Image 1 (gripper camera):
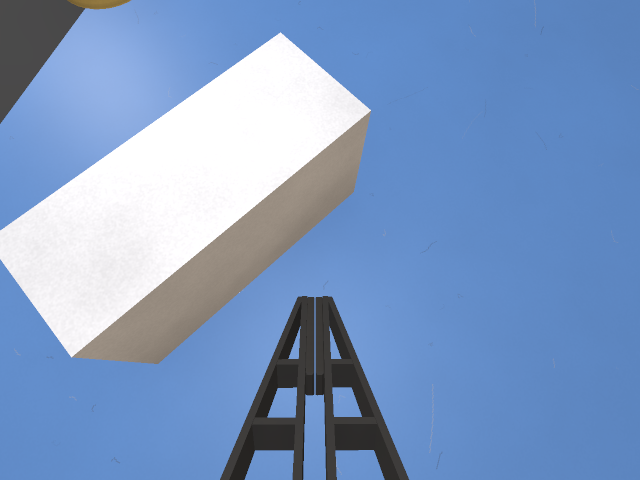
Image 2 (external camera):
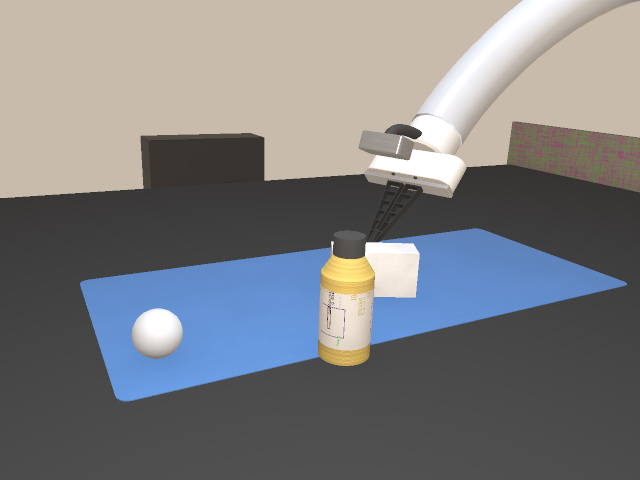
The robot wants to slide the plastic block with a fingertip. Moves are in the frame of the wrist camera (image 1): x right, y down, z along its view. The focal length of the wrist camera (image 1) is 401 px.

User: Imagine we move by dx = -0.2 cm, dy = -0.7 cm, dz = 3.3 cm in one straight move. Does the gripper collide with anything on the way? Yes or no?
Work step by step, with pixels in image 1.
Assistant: Path of the gripper's tip: (314, 306) to (311, 271)
Height above the table: 3.7 cm to 0.8 cm
Nothing is in the way.
Answer: No
